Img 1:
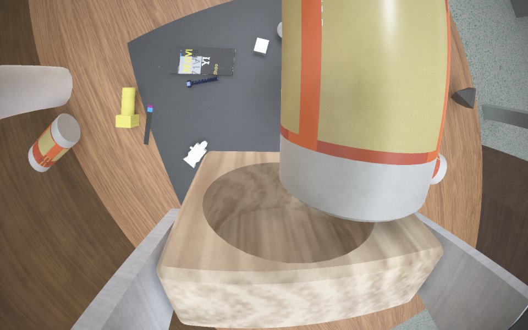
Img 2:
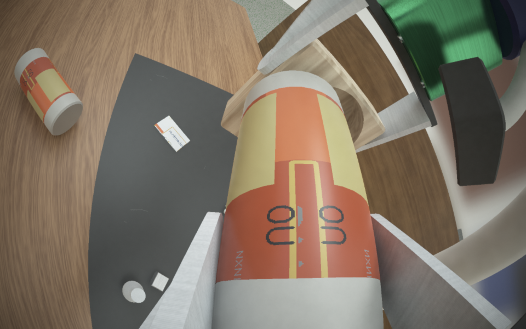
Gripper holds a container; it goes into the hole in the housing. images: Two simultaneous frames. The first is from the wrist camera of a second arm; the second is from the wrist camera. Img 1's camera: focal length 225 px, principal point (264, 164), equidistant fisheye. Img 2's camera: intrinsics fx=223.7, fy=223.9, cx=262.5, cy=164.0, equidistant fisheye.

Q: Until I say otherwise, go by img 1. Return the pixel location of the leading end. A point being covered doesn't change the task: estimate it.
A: (353, 181)

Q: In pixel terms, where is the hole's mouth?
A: (290, 197)

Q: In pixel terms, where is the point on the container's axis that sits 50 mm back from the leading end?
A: (366, 42)

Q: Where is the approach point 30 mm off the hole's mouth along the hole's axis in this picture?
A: (299, 111)

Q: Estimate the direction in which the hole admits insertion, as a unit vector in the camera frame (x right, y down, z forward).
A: [-0.04, 0.91, 0.41]

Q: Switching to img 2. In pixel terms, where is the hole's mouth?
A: (318, 127)

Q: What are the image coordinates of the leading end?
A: (292, 111)

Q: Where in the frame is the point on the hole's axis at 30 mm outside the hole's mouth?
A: (325, 161)

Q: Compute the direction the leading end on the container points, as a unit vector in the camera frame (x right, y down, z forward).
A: [0.05, -0.78, 0.62]

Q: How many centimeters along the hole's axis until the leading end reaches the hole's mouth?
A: 0.51 cm

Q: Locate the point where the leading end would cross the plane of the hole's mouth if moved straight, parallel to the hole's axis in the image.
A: (291, 106)

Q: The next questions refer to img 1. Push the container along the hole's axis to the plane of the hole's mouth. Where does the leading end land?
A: (350, 193)

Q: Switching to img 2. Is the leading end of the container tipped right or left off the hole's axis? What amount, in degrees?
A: right, 1.1°

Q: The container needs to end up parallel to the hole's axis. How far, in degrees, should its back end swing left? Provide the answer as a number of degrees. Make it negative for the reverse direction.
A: -1.1

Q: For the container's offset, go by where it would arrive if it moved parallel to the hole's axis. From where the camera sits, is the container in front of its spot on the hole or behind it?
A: in front

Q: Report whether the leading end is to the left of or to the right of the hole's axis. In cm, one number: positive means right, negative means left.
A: -1.47

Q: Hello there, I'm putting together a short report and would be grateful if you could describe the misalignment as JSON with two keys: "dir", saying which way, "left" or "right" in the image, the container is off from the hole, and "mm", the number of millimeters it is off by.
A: {"dir": "left", "mm": 14.7}

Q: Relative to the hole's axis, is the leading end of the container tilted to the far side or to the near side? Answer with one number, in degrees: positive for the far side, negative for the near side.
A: -3.0

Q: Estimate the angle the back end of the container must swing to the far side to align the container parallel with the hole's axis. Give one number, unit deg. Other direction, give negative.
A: -3.0
